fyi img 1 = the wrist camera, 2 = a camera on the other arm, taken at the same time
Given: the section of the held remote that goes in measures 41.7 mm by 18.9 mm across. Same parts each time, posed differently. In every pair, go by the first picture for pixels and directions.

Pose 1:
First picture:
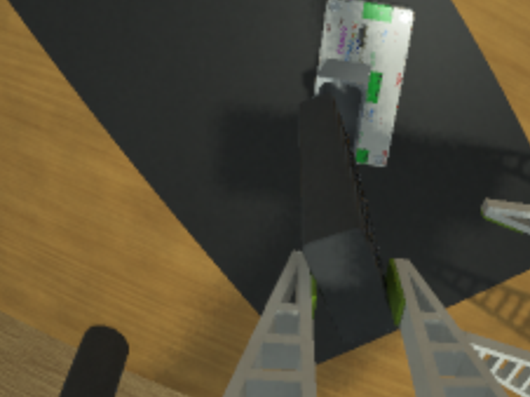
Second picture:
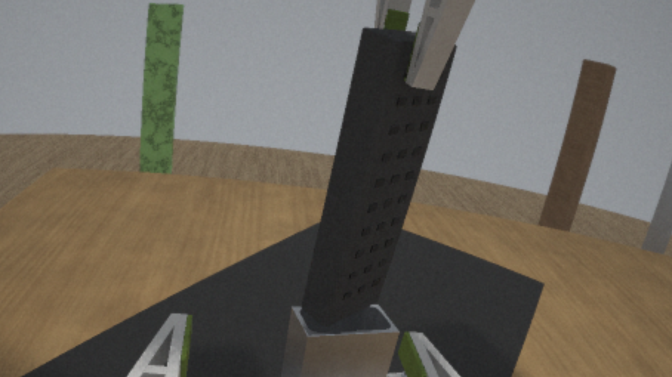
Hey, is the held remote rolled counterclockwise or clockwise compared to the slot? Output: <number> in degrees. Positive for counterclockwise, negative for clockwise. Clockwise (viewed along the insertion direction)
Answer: 26
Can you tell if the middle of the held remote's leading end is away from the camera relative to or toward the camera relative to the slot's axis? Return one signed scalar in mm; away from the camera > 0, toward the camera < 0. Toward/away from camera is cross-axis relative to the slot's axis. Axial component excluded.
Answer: 3.5
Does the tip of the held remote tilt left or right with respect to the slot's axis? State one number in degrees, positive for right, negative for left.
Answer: -10
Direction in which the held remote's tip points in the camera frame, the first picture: [-0.06, -0.57, 0.82]

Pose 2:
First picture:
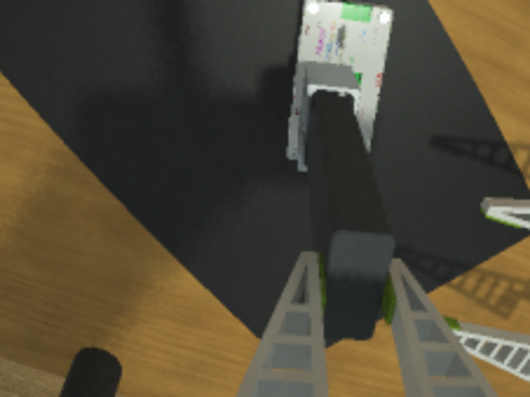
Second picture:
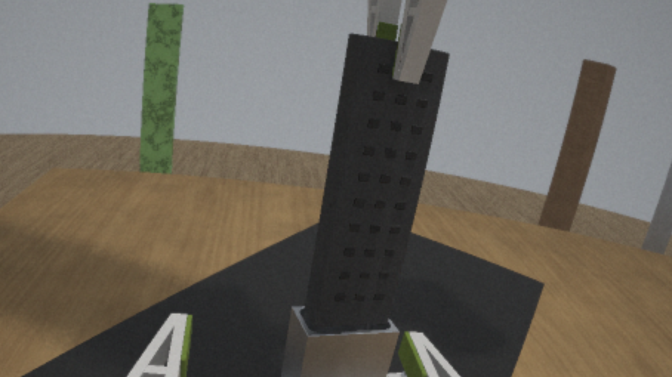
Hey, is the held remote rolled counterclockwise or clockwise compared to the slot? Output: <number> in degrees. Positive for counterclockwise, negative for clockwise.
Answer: 0
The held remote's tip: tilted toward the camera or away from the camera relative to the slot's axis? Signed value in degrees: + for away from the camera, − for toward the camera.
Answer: 0
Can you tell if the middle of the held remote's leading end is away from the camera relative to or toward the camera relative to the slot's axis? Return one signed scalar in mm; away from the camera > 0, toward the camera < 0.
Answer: 0.0
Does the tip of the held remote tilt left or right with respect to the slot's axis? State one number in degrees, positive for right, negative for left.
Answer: 0
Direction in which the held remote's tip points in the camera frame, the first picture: [-0.06, -0.57, 0.82]
